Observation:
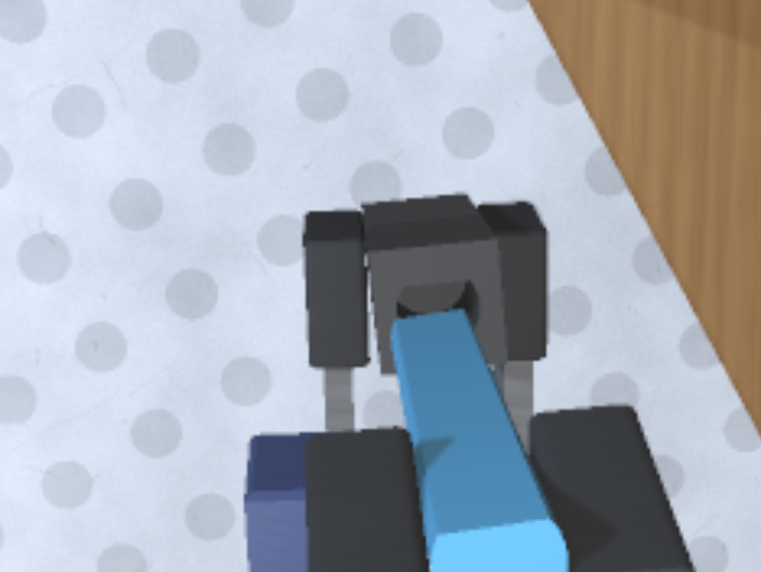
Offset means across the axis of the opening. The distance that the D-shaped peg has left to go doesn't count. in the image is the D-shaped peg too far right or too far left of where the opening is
too far left
